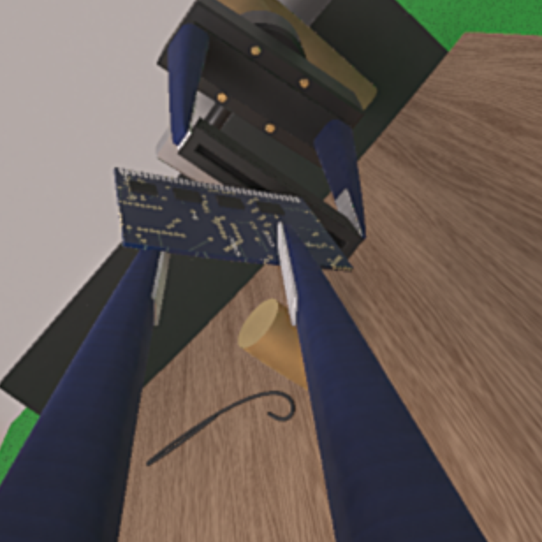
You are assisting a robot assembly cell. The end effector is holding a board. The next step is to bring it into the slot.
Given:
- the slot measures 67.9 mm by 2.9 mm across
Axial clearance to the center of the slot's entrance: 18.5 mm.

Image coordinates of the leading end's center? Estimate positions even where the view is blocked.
(212, 185)
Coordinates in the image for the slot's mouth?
(273, 199)
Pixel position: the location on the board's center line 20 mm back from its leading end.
(225, 215)
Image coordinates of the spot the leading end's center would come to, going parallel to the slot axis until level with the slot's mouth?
(213, 174)
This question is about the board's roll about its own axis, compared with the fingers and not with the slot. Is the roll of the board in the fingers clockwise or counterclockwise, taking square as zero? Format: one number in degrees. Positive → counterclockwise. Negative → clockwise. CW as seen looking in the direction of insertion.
-16.7
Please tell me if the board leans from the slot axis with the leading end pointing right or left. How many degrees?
13.1° left
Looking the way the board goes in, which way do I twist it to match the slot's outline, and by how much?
Clockwise, 19.8°
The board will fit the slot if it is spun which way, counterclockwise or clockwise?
clockwise
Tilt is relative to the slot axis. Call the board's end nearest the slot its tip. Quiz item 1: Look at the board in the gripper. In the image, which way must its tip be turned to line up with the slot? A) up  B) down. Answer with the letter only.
B
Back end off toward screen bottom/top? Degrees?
Toward screen bottom, 13.5°
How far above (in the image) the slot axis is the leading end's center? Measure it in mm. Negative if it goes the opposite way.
9.6
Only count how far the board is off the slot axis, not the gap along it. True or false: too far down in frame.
False
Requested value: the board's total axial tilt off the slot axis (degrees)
19.0
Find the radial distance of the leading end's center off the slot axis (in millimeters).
24.2
